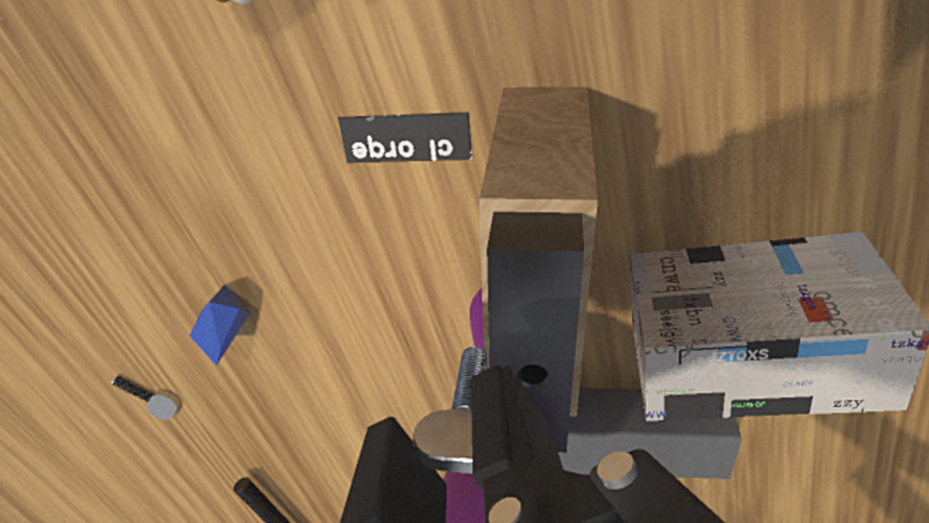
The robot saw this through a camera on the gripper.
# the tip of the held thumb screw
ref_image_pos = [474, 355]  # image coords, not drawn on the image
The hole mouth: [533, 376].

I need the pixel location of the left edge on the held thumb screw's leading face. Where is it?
[461, 354]

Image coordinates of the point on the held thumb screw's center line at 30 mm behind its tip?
[457, 460]

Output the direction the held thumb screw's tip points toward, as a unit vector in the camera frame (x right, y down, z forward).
[0.12, -0.63, 0.77]

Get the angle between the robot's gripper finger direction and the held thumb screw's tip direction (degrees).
12°

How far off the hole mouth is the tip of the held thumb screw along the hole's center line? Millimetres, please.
3.9 mm

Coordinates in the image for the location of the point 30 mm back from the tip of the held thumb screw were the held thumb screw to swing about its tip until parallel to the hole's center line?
[457, 460]

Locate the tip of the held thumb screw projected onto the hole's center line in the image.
[532, 388]

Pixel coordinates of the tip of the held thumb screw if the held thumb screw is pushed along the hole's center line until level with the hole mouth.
[476, 344]

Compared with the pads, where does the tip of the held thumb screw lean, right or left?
Right

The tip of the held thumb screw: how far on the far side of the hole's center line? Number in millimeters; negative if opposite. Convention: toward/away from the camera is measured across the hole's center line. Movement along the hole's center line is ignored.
-8.0

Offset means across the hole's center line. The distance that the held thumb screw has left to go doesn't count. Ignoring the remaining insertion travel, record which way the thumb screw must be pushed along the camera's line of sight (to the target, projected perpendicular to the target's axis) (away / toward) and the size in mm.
Away, 8.0 mm
